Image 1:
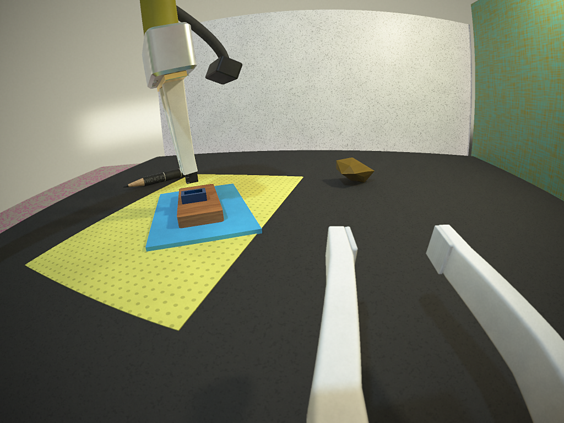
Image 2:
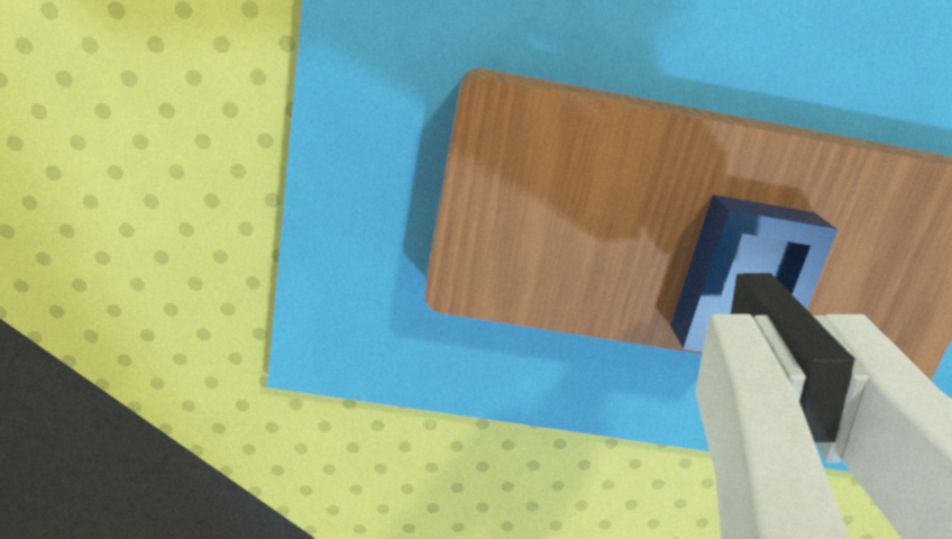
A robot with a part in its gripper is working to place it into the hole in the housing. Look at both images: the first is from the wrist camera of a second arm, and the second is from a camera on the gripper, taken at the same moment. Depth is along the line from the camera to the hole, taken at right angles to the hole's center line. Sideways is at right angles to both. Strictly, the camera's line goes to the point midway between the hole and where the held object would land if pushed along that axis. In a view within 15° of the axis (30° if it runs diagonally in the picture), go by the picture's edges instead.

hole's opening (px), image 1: (193, 191)
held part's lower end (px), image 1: (192, 182)
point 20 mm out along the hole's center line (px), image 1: (191, 175)
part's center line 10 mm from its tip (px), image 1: (191, 174)
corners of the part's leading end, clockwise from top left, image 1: (185, 182), (197, 180), (198, 181), (186, 184)
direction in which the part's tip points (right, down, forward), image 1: [0.04, 0.92, 0.39]
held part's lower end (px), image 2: (747, 308)
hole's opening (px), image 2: (758, 291)
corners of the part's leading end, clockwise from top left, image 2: (735, 272), (769, 271), (757, 342), (725, 343)
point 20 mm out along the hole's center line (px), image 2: (801, 340)
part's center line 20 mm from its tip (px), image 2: (794, 365)
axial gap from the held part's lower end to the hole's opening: 10 mm
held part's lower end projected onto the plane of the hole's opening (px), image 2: (728, 285)
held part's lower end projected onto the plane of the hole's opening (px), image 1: (193, 190)
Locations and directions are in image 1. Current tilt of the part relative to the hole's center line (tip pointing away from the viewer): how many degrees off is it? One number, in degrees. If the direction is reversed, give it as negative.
1.2
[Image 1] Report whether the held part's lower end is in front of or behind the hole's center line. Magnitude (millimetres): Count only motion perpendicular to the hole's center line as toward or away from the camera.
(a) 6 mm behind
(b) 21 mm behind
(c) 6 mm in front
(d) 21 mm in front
a
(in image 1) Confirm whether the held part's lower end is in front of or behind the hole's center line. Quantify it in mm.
6 mm behind
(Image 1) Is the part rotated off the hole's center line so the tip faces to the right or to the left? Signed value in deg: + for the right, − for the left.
0.5
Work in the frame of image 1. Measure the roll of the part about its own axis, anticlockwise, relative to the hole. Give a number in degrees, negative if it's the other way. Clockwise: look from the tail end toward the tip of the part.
10.6
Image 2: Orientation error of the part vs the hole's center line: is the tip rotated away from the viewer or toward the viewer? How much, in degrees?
1.2° toward
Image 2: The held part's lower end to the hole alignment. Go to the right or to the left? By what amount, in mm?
4 mm right
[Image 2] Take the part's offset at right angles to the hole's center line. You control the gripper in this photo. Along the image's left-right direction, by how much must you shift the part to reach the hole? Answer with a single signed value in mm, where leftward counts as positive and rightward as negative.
-4 mm
